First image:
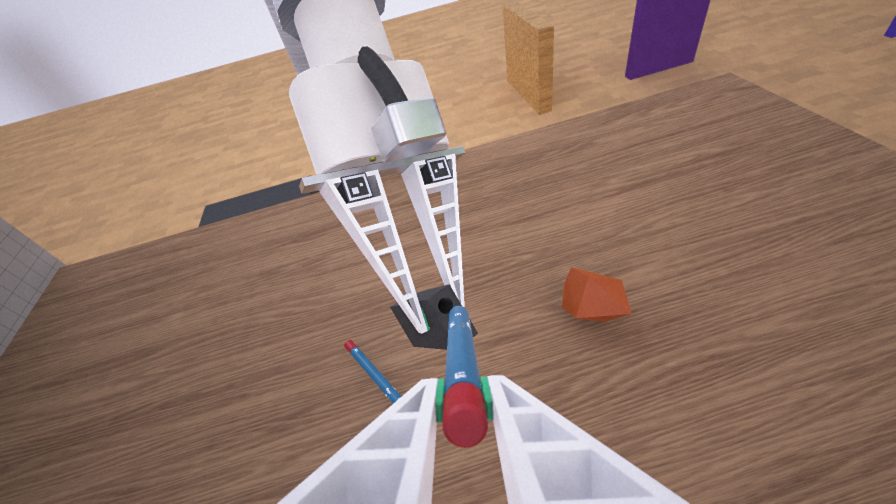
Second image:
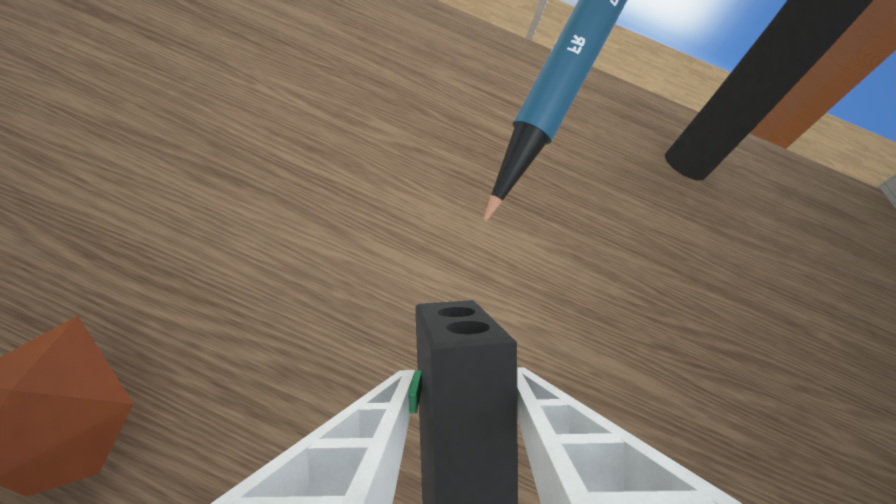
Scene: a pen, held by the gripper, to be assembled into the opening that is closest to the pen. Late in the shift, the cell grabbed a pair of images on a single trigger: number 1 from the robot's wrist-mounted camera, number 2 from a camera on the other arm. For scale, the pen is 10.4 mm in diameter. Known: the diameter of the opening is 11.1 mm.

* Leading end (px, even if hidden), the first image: (458, 306)
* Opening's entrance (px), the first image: (445, 305)
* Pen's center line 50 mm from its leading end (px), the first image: (459, 327)
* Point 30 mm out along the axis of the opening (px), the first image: (467, 302)
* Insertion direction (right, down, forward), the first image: [-0.43, 0.19, 0.88]
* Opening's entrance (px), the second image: (468, 327)
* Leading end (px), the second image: (485, 219)
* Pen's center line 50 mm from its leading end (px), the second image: (584, 35)
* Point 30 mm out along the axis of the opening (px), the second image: (465, 206)
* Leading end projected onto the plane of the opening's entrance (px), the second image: (486, 326)
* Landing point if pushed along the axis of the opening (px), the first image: (440, 309)

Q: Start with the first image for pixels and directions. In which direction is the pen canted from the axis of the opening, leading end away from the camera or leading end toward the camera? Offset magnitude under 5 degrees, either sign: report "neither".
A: Away

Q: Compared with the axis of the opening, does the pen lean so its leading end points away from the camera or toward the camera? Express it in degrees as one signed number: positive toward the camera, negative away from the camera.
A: -28

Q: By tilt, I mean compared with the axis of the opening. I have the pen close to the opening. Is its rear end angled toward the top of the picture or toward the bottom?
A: Bottom

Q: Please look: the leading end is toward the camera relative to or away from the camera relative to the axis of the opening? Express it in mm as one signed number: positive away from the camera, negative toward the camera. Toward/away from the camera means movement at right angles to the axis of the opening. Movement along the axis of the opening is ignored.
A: -4.4
